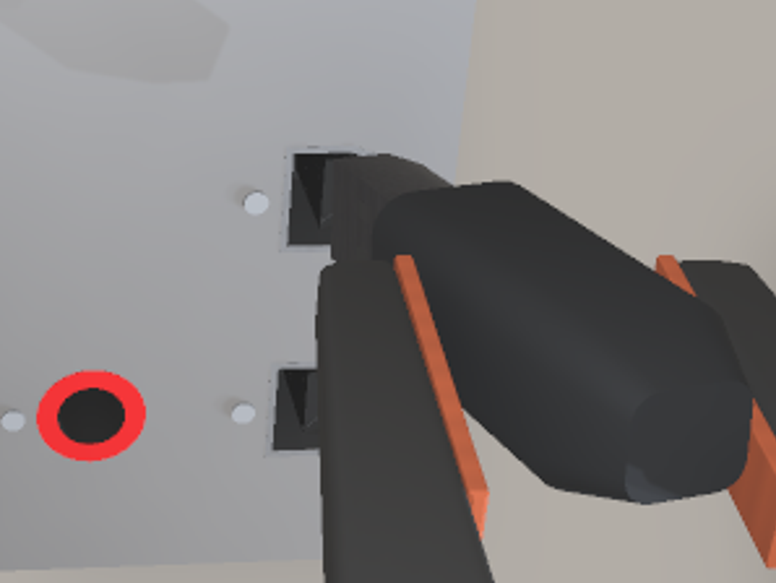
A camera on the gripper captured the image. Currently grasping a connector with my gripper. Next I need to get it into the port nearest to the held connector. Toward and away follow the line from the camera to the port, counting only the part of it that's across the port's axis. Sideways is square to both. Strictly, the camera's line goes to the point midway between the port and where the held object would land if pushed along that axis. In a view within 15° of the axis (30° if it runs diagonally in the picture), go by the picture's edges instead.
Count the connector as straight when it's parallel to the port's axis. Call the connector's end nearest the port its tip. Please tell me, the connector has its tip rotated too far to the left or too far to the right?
Too far to the left.
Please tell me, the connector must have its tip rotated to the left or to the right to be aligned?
To the right.
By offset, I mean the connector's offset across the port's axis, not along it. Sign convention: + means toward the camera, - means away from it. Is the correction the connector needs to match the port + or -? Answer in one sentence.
The correction is -.
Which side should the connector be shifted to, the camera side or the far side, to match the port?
The far side, 3.0 mm.
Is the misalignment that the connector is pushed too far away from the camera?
No
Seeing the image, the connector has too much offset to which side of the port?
The right
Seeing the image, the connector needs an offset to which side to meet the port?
The left
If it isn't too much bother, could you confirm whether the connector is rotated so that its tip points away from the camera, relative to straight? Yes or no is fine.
Yes
